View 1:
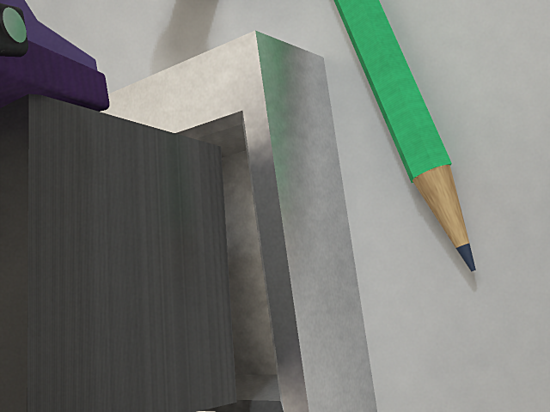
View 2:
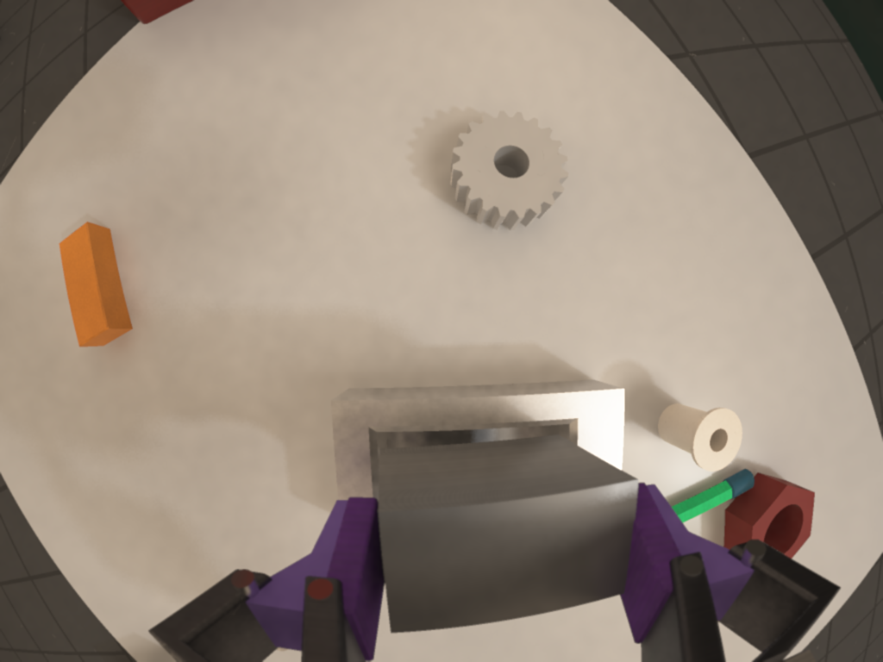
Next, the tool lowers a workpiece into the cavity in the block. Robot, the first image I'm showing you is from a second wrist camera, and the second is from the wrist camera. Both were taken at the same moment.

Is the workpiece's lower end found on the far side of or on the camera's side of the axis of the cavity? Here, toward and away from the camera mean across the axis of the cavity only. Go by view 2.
Camera's side
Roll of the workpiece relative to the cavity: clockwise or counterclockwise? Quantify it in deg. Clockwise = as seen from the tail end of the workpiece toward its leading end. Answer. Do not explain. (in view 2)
0°
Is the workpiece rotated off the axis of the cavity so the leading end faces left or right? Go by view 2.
Left
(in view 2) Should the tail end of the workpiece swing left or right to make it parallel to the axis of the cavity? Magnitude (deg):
Left, 6°
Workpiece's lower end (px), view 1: (178, 276)
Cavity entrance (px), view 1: (194, 268)
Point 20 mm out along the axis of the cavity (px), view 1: (119, 278)
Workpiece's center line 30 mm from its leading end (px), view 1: (48, 273)
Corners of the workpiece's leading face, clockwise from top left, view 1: (131, 174), (221, 146), (236, 402), (138, 400)
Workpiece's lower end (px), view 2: (473, 489)
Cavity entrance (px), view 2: (476, 486)
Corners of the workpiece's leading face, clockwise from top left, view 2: (379, 448), (558, 434), (556, 521), (386, 540)
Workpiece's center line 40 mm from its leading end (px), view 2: (515, 559)
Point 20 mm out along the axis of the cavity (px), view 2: (484, 514)
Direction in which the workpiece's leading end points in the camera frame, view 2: [-0.13, 0.01, 0.99]
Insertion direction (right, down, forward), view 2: [-0.02, 0.00, 1.00]
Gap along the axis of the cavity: 4 mm
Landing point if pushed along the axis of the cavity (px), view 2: (472, 484)
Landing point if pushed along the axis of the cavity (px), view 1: (192, 274)
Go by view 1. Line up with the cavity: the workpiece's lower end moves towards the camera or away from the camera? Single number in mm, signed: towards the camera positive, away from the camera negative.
1
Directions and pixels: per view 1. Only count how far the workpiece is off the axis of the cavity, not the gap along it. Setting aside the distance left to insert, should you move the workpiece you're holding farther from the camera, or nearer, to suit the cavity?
Nearer
